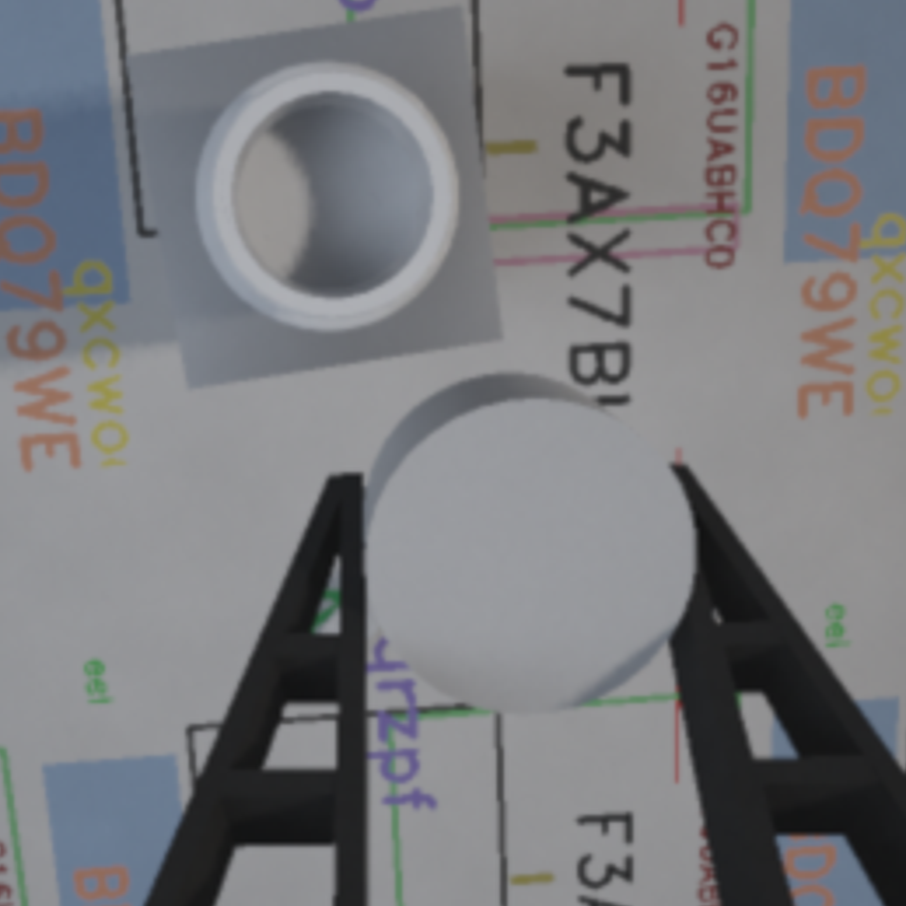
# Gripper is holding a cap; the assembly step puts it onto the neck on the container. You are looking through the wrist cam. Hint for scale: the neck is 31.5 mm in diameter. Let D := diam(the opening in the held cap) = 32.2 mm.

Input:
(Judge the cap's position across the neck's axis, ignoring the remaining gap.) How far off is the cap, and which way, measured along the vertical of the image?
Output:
38.9 mm toward the bottom

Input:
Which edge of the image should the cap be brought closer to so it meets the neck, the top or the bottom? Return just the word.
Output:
top
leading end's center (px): [505, 513]
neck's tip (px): [332, 197]
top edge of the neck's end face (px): [331, 72]
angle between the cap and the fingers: 36 degrees

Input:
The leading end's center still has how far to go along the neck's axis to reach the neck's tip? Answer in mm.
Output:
Hard to tell when looking along the axis: probably 5 to 20 mm. A side view would settle it.
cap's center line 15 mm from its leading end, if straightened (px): [530, 548]
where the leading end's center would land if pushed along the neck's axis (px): [490, 491]
